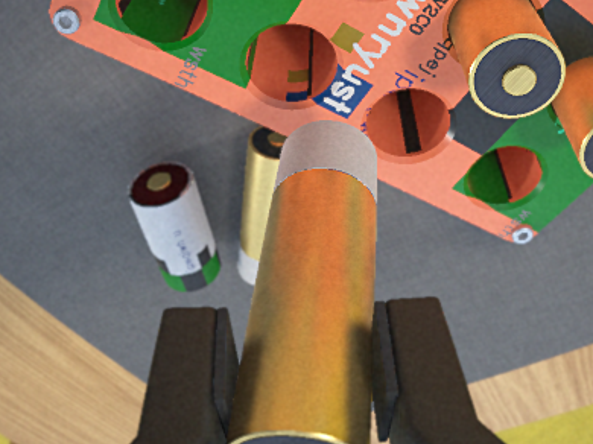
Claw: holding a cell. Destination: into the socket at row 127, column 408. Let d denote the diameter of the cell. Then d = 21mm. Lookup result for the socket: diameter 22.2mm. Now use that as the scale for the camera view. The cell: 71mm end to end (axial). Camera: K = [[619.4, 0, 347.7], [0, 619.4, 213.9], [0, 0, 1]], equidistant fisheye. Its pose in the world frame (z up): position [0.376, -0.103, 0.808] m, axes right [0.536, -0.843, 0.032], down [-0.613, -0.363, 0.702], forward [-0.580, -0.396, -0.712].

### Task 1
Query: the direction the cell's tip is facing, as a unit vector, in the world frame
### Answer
[0.02, -0.08, -1.00]
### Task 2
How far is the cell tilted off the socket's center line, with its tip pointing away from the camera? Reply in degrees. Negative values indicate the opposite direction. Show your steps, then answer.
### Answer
If it were straight, the cell would be seen about 39° from end-on
It's seen about 38° from end-on
Its rear end leans 39 - 38 = 1° toward the camera, so its tip points away from the camera
Answer: +1
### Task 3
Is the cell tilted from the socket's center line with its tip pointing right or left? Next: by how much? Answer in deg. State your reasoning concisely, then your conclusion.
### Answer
Tip at x=329, y=158
50 mm back along its center line: x=308, y=351
If it were straight, that would be at x=332, y=355
The difference has a component of 22.9 px left
At about 6.13 px/mm, that's 22.9 / 6.13 = 3.7 mm
Its rear end leans asin(3.7 / 50) = 4° that way, so its tip points right
Answer: Right, 4 degrees
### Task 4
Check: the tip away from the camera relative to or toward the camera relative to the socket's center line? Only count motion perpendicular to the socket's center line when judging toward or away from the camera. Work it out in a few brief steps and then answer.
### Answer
Tip at x=329, y=158, socket at x=408, y=127
Gap along the axis ≈ 23.6 mm
Pushed straight in, it lands at x=328, y=98
Its miss has a component of 36.8 px toward the camera
Scale that way ≈ 3.22 px/mm
Offset = 36.8 / 3.22 = 11.4 mm
Answer: Toward
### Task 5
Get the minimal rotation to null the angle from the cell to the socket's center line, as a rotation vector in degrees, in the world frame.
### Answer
[4, 1, 0]
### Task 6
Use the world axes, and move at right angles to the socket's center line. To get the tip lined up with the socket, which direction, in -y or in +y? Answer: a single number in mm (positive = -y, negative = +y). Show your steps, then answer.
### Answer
Move right ≈ 19.5 mm, along [0.62, -0.78, 0.00]
Move away from the camera ≈ 11.4 mm, along [-0.78, -0.62, 0.00]
y: 19.5 × -0.78 + 11.4 × -0.62 = -22.3 mm
Answer: +22.3
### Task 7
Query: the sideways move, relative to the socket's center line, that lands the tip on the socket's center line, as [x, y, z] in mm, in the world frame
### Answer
[3.1, -22.4, 0.0]
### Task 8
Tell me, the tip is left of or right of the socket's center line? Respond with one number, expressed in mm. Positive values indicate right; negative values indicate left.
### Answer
-19.5
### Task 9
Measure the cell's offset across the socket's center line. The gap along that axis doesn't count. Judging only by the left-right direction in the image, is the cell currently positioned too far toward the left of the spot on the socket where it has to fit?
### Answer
Yes
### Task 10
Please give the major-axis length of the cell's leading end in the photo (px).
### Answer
96 px
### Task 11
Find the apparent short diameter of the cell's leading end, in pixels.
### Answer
75 px
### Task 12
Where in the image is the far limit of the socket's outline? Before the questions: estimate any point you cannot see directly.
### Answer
x=410, y=159
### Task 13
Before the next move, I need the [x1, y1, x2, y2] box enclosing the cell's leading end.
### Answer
[281, 119, 377, 194]
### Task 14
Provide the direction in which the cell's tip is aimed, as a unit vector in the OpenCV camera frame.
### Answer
[0.05, -0.69, 0.73]
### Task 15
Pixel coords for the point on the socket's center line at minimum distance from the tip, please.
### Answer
x=419, y=188
